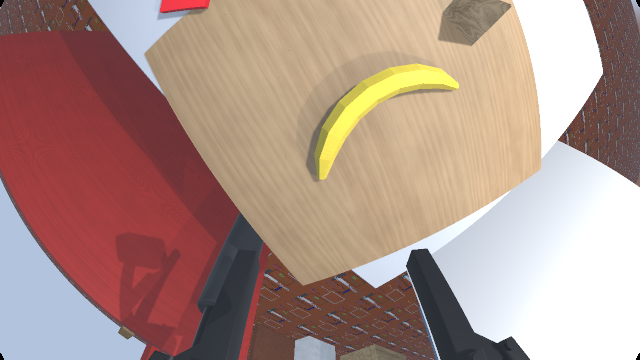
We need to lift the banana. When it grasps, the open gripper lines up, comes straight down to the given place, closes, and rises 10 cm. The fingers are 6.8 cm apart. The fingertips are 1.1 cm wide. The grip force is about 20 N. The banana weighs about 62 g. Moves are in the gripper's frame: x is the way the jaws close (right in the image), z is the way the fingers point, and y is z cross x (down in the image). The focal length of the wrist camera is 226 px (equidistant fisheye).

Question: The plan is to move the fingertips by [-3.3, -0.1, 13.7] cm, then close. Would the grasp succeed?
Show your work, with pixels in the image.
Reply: Open fingertips: [257, 154] and [326, 154]
Their height above the table: 1.1 cm
Way in: a finger hits the banana at [334, 152].
Answer: No.
